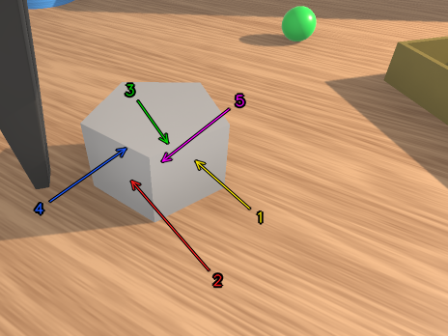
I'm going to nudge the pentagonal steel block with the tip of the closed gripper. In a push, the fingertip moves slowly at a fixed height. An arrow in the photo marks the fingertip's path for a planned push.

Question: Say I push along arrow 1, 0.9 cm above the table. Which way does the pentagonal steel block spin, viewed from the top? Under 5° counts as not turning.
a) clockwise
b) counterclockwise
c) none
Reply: b
